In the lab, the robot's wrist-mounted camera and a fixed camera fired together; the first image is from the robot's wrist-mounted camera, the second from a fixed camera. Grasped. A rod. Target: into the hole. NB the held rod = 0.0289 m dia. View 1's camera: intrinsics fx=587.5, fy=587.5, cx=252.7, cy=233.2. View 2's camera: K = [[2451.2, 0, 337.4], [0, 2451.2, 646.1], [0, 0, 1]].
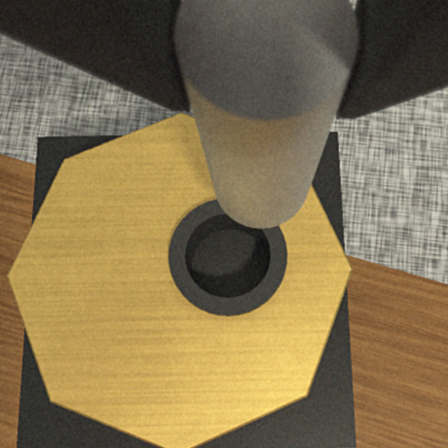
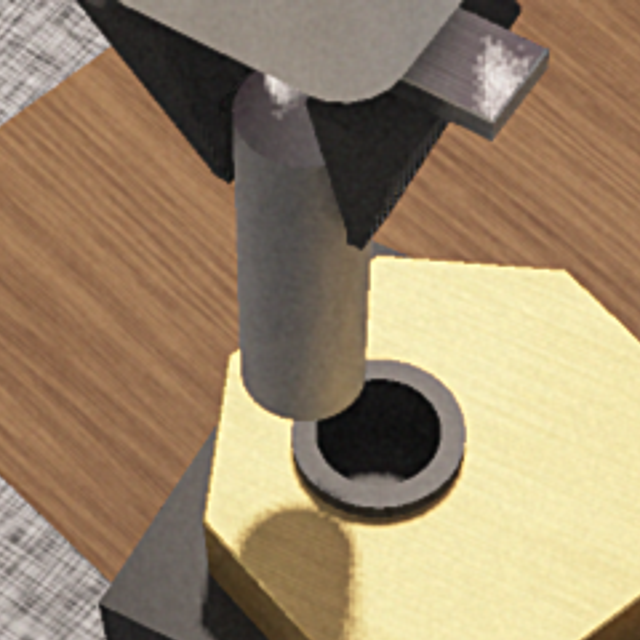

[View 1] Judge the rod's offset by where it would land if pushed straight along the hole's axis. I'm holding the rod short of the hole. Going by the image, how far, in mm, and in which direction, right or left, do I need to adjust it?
11.4 mm, left
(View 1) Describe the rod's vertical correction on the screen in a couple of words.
Move it down
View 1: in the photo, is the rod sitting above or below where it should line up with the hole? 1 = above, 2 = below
1
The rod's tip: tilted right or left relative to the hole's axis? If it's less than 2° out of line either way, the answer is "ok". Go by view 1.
ok
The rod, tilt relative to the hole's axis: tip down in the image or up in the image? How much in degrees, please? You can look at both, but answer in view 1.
up, 3°
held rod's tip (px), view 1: (261, 181)
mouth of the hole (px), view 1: (228, 255)
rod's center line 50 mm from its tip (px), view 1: (263, 119)
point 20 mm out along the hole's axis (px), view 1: (225, 242)
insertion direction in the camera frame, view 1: [0.00, 0.23, 0.97]
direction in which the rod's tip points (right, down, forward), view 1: [0.00, 0.18, 0.98]
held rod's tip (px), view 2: (303, 369)
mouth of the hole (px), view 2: (378, 431)
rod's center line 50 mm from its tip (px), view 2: (304, 229)
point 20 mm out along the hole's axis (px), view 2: (378, 386)
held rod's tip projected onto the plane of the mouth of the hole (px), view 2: (307, 457)
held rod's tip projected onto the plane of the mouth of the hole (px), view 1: (259, 214)
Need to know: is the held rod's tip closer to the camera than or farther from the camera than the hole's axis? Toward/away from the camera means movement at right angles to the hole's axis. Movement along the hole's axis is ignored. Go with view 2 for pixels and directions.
closer
